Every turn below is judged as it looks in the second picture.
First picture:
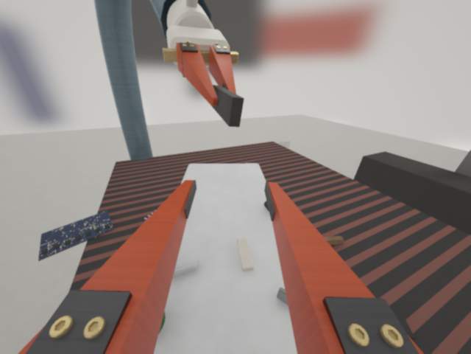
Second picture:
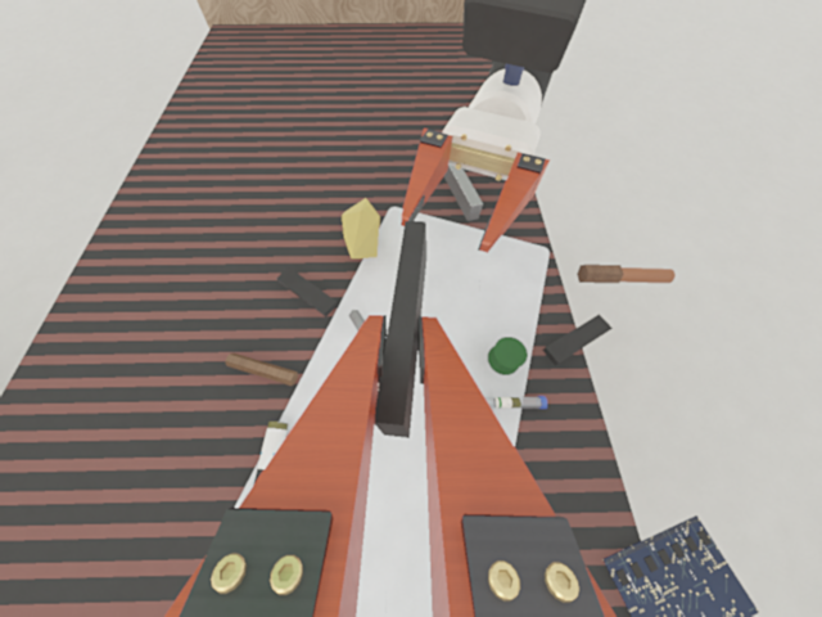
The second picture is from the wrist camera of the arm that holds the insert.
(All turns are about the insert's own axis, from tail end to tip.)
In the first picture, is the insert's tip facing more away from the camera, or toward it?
Toward

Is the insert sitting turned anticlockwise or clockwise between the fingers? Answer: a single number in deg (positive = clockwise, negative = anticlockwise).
-6

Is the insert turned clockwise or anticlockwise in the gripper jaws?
Anticlockwise

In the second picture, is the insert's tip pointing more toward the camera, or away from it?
Away
